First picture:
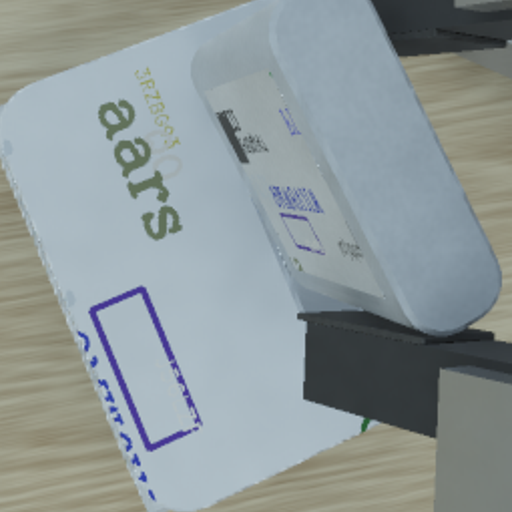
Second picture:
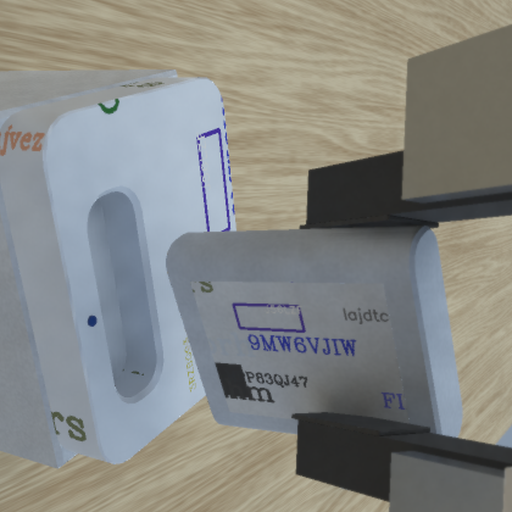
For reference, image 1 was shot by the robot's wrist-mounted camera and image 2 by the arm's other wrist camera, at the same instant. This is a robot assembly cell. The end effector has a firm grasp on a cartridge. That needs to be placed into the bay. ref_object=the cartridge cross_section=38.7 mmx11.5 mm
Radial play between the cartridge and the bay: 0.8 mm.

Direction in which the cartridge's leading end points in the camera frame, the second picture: [-0.86, -0.03, 0.52]

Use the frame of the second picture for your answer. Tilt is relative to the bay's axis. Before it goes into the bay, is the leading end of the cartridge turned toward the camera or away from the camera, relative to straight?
away

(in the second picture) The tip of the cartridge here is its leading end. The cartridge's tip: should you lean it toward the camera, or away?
toward
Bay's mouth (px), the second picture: (128, 299)

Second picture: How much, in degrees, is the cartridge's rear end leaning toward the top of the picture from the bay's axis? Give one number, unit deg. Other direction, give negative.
6

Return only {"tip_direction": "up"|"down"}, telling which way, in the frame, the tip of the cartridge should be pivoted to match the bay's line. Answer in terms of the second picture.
{"tip_direction": "up"}

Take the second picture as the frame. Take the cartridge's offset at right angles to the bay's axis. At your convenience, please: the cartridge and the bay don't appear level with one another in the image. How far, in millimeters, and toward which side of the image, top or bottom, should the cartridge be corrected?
Toward the top, 3.6 mm

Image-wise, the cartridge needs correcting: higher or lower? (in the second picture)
Higher
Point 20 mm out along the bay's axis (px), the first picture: (338, 189)
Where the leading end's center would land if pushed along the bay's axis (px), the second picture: (149, 321)
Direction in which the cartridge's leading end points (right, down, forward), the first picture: [-0.25, -0.01, 0.97]
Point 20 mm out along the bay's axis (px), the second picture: (217, 313)

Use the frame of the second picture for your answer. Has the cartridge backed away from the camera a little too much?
Yes
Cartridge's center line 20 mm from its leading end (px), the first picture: (318, 160)

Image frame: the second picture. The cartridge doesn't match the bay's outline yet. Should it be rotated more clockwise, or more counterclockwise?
It should be rotated more clockwise.

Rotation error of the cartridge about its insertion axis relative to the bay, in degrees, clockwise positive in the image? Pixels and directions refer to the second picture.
-6
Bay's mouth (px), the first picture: (304, 200)

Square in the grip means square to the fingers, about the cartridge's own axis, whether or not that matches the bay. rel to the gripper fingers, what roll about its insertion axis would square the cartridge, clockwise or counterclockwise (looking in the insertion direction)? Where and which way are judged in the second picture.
clockwise

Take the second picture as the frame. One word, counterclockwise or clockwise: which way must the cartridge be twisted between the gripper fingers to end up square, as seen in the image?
clockwise
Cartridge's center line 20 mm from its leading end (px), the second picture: (298, 337)
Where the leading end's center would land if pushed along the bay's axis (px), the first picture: (260, 171)
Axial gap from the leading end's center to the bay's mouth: 13.3 mm
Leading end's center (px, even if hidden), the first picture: (277, 161)
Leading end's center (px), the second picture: (205, 332)

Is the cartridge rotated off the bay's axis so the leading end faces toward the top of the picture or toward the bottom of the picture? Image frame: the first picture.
Up

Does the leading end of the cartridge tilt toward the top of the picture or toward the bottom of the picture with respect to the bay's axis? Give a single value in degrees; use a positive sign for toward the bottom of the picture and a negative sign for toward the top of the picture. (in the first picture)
-6
